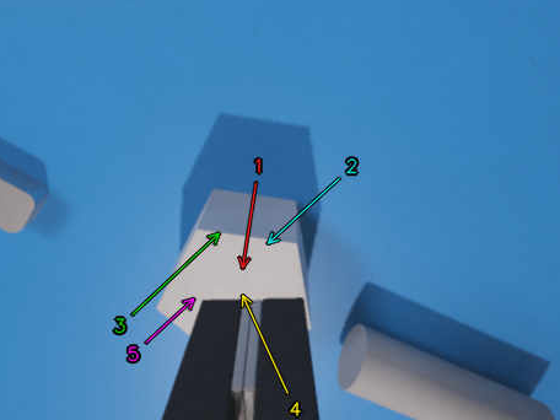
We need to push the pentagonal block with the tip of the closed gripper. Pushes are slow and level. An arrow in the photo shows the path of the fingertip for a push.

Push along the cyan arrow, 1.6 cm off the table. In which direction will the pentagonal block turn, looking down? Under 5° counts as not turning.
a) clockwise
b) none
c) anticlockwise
b
